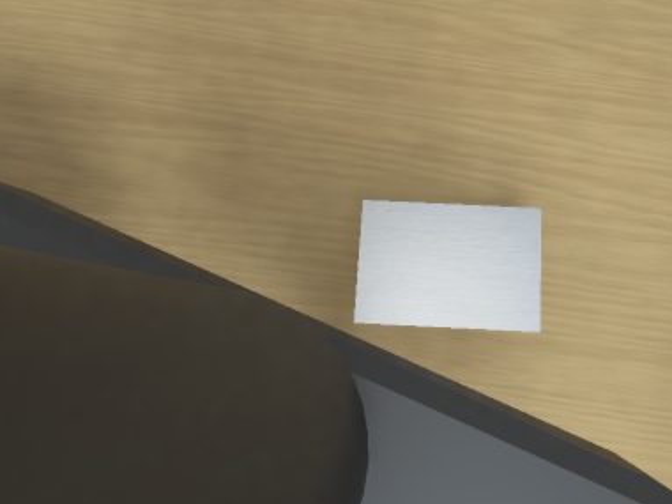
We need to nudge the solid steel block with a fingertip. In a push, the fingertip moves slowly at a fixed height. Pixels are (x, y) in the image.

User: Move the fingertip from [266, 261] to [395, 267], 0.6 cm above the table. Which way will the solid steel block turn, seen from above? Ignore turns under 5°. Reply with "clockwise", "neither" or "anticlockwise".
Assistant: neither
